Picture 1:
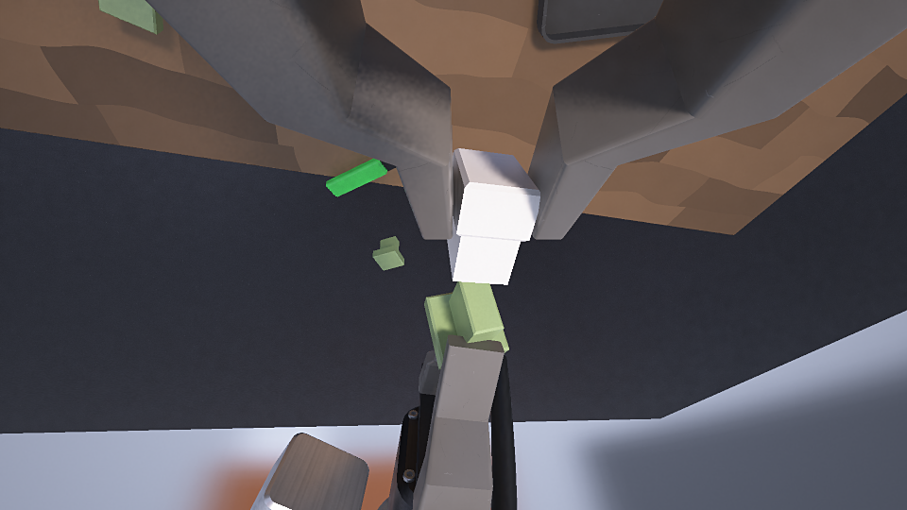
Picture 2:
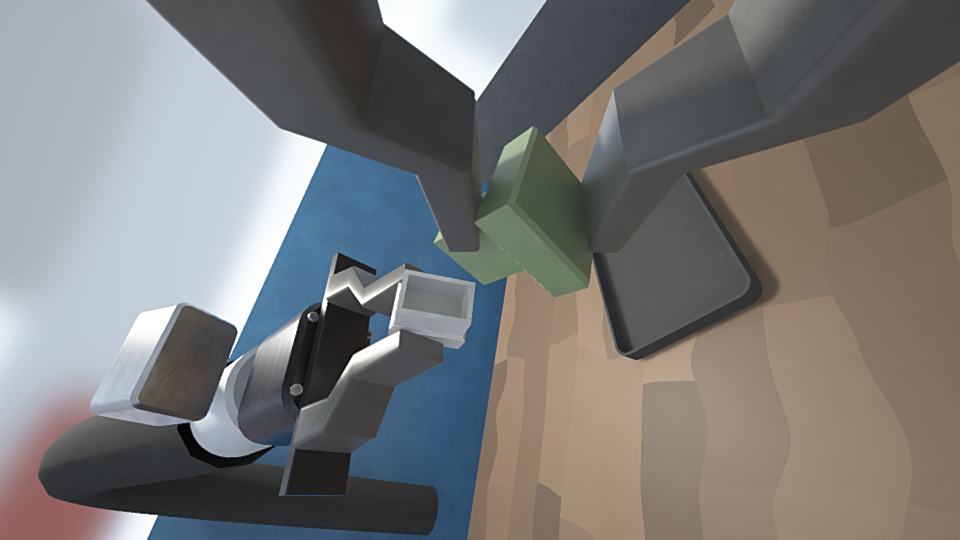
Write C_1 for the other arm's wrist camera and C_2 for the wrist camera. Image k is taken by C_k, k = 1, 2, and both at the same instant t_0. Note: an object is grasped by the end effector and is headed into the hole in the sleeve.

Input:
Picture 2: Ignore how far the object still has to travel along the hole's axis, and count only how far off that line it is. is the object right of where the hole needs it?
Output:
yes
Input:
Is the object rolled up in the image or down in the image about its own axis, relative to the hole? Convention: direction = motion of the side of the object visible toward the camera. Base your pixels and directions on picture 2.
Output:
up
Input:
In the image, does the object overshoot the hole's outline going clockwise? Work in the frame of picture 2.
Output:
Yes.
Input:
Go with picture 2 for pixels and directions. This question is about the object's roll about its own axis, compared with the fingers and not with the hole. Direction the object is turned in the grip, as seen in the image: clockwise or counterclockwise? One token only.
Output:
clockwise
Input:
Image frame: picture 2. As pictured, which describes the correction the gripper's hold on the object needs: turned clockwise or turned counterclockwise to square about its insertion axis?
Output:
It needs to be turned counterclockwise.
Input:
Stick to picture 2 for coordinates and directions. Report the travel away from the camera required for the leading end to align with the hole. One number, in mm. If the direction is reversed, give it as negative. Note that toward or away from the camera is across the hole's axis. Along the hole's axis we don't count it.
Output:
-7
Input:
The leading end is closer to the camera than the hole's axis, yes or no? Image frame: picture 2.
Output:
no
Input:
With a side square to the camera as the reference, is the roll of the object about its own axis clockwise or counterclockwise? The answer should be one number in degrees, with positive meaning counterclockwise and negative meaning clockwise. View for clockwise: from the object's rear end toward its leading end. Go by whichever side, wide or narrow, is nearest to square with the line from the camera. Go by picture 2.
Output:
32
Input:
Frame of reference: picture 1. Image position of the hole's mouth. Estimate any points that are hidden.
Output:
x=474, y=257
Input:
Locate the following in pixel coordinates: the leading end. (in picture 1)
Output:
x=481, y=302
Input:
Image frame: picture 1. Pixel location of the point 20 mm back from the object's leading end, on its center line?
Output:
x=469, y=319
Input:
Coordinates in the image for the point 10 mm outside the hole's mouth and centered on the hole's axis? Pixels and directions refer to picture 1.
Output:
x=468, y=283
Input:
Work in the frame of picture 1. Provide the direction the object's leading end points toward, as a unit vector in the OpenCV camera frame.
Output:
[0.16, -0.46, -0.87]
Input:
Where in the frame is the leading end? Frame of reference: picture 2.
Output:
x=463, y=251
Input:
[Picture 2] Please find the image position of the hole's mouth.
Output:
x=437, y=296
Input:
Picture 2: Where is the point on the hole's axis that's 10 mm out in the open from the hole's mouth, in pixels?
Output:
x=442, y=284
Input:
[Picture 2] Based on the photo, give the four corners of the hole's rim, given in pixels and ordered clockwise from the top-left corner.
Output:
x=408, y=274, x=470, y=286, x=466, y=319, x=401, y=307
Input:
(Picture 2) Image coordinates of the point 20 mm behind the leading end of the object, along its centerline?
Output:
x=515, y=226
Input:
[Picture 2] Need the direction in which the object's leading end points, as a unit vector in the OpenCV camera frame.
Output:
[-0.69, 0.28, 0.67]
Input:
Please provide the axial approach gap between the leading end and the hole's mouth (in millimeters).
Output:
21
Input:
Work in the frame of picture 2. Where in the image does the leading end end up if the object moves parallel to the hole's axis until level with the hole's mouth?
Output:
x=450, y=280
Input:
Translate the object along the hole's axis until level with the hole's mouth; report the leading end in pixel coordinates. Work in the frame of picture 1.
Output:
x=494, y=252
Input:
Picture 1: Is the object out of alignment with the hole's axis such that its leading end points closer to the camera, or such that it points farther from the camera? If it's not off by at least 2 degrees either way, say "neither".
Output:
closer
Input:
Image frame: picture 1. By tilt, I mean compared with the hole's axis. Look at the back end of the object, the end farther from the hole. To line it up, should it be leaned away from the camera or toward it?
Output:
Toward it
